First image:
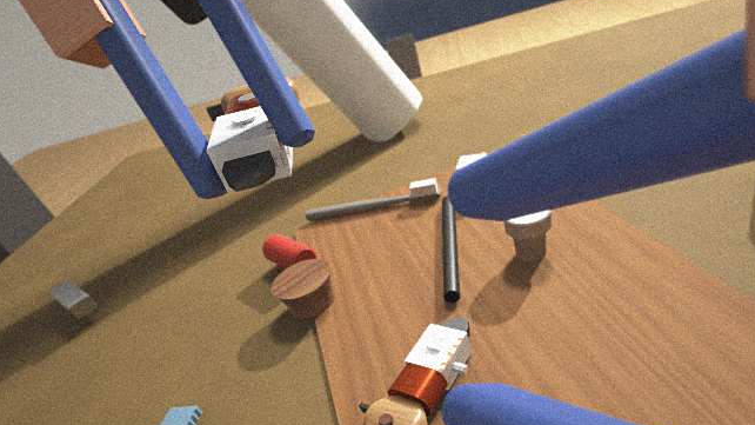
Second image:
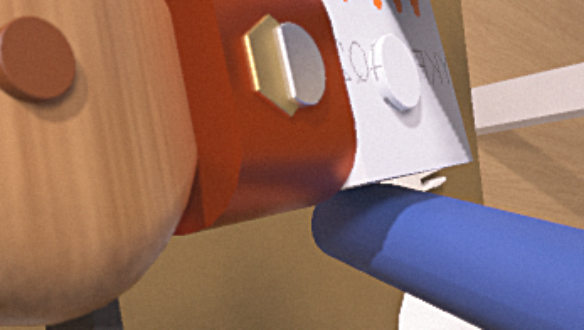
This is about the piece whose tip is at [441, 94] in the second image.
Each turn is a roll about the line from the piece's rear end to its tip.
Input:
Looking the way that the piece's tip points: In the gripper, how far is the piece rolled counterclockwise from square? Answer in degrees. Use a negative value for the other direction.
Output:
17

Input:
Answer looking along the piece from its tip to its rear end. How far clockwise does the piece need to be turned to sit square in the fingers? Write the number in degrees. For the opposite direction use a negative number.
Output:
-17

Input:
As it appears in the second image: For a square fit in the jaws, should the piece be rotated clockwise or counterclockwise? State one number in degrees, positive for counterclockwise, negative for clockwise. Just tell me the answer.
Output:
-17

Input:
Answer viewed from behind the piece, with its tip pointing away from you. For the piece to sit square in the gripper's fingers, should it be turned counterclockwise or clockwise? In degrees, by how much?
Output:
clockwise, 17 degrees
